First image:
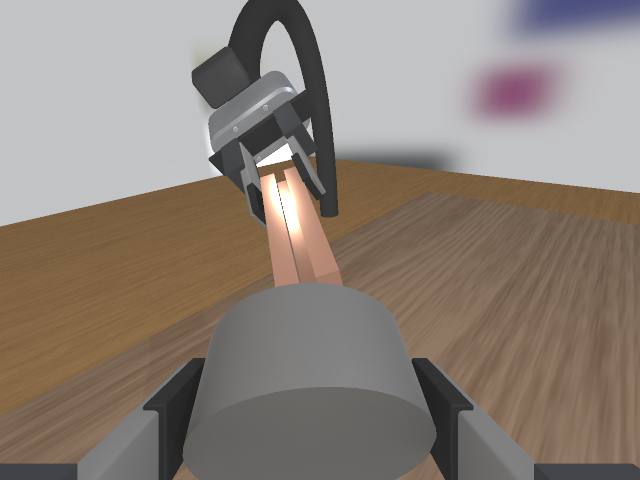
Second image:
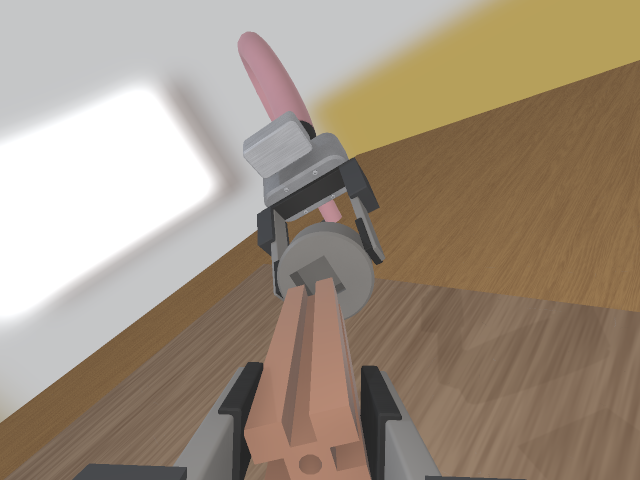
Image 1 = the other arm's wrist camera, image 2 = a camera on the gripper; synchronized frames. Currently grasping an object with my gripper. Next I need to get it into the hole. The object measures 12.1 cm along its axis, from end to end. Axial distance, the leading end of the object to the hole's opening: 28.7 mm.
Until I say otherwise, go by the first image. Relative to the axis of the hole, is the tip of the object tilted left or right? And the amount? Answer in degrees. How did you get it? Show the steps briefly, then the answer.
Tip at (315, 301)
50 mm back along its center line: (298, 241)
If it were straight, that would be at (309, 242)
The difference has a component of 10.6 px left
At about 1.64 px/mm, that's 10.6 / 1.64 = 6.5 mm
Its rear end leans asin(6.5 / 50) = 7° that way, so its tip points right
Final answer: 7° right
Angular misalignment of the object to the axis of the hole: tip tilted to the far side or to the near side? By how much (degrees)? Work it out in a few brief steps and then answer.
Tip at (315, 301)
50 mm back along its center line: (298, 241)
If it were straight, that would be at (309, 242)
The difference has a component of 2.9 px to the near side
At about 1.35 px/mm, that's 2.9 / 1.35 = 2.1 mm
Its rear end leans asin(2.1 / 50) = 2° that way, so its tip points to the far side
Final answer: 2° to the far side
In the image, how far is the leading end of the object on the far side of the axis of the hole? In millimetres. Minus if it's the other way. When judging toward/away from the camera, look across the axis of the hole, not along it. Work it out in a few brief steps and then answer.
The first image: tip at (315, 301), hole at (320, 346)
The second image: tip at (316, 304), hole at (317, 282)
Let g be the gap along the axis, d the offset away from the first image's camera, and s the offset to the right in the first image
s ≈ -0.5 mm
In the first image it looks 20.5 mm out along the axis: 0.8 g - 0.6 d = 20.5
In the second image it looks 14.0 mm out along the axis: 0.4 g + 0.7 d + 0.59 s = 14.0
Solving: g = 28.7 mm, d = 4.0 mm
Final answer: 4.0
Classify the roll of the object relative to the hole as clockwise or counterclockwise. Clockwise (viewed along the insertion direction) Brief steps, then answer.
Across its tip, its midline runs from (285, 311) to (344, 291)
Matched to the hole, that would run from (284, 304) to (345, 297)
So it's rolled about 17° clockwise
Final answer: clockwise
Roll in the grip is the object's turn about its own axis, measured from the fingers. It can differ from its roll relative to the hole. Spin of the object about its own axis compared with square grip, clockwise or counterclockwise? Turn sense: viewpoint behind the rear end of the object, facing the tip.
counterclockwise
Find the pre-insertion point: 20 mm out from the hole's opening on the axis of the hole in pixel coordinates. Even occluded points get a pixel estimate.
(316, 308)
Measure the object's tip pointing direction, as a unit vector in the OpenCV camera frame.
[0.20, 0.58, -0.79]
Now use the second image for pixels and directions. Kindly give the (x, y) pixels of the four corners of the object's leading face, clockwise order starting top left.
(288, 288), (332, 277), (343, 319), (300, 330)
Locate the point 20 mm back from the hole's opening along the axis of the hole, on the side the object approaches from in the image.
(314, 293)
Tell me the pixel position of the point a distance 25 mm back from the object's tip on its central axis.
(315, 319)
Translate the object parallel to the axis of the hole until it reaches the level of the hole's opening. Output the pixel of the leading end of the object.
(320, 286)
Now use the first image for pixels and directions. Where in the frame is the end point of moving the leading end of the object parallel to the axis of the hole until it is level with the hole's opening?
(320, 352)
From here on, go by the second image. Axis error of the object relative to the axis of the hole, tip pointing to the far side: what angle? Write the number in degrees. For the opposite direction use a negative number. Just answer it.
7
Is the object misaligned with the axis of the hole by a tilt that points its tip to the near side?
no
